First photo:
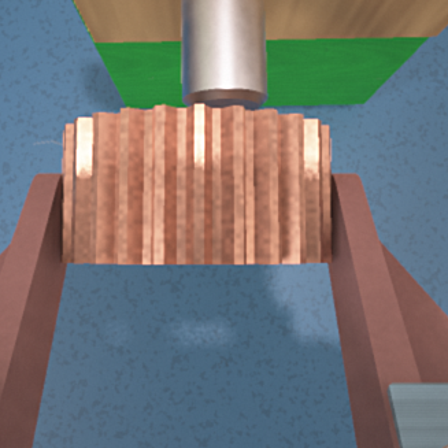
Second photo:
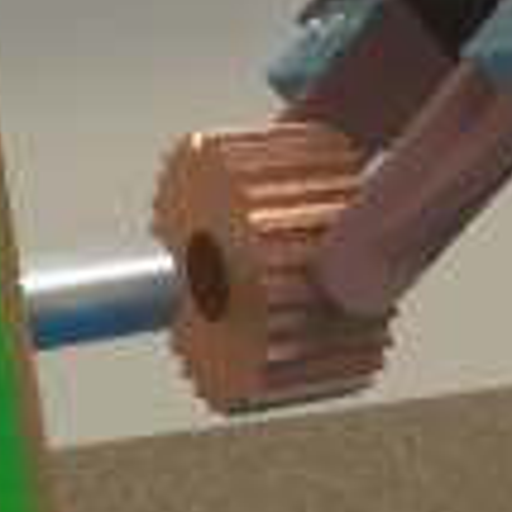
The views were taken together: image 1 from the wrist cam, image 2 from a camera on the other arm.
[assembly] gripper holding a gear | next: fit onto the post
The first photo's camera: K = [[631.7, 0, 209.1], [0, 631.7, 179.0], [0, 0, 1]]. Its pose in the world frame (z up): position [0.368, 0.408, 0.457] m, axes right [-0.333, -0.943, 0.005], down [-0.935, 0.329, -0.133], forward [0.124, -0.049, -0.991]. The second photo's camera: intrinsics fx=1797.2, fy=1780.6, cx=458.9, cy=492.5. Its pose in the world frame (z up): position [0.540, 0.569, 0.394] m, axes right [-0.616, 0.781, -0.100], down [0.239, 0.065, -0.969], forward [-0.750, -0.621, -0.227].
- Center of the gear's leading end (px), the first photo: (197, 134)
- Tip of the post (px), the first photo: (225, 107)
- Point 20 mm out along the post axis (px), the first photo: (228, 254)
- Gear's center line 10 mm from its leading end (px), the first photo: (197, 207)
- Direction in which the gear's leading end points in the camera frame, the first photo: [0.00, -0.99, 0.11]
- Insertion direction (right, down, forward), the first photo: [-0.02, -0.99, 0.13]
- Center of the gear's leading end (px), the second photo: (207, 277)
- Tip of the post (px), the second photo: (167, 282)
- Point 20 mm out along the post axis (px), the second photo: (306, 260)
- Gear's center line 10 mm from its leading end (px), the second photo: (279, 268)
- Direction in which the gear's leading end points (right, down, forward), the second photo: [-0.84, 0.19, -0.51]
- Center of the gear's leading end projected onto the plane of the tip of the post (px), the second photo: (179, 282)
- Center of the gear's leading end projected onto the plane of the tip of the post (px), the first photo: (197, 107)
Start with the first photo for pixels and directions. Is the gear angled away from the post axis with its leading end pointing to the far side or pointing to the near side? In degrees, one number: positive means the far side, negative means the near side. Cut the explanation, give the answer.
-1.1
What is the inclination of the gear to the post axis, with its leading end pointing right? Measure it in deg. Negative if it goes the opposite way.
1.2
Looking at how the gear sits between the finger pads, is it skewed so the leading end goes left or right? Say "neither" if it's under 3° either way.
neither
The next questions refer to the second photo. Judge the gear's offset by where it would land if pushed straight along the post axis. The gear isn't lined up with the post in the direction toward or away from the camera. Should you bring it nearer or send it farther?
Farther
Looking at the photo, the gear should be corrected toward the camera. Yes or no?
No
